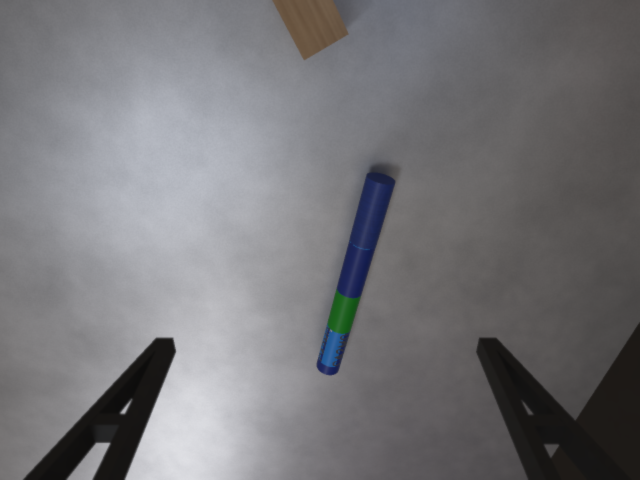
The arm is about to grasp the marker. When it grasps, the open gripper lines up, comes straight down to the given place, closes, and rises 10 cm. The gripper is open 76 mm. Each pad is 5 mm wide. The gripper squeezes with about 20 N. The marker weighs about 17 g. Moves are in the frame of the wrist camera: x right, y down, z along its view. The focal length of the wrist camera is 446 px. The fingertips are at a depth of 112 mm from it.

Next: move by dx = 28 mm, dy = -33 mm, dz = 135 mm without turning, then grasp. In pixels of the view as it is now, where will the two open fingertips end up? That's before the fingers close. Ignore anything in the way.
(305, 228) and (442, 227)

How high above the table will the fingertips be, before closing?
15 mm

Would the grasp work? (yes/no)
no

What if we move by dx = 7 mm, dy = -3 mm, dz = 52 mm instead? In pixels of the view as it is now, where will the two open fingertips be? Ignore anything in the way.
(238, 302) and (445, 302)

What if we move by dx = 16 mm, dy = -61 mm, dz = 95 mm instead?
(275, 166) and (439, 165)

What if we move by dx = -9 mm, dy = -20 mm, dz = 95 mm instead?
(222, 254) and (386, 254)

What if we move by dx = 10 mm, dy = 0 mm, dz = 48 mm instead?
(246, 313) and (458, 313)

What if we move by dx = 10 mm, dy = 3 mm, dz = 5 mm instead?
(218, 349) and (508, 349)

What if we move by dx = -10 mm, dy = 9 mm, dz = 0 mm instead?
(136, 379) and (438, 380)

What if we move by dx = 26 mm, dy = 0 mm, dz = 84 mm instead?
(294, 300) and (468, 299)

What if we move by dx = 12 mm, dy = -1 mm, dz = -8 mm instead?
(216, 348) and (544, 348)
